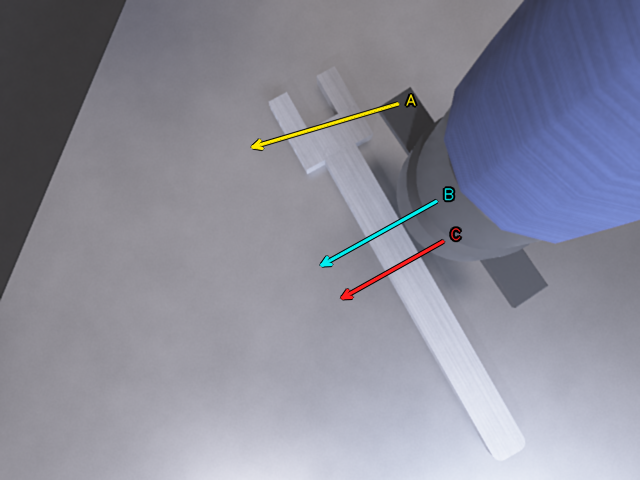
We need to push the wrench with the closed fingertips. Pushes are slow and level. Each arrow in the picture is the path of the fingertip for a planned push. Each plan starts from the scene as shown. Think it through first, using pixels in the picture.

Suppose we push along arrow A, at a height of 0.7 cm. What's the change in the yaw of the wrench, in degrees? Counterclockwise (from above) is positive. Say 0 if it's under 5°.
Center of mass: [392, 247]
Path: [397, 104] to [253, 146]
Looking along the push, its line passes 7.9 cm right of the center of mass.
Pushing on the right turns it counterclockwise.
Answer: 26

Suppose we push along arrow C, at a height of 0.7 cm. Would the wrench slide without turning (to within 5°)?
Center of mass: [392, 247]
Path: [442, 241] to [342, 297]
Looking along the push, its line passes 1.1 cm left of the center of mass.
Pushing on the left turns it clockwise.
Answer: No.
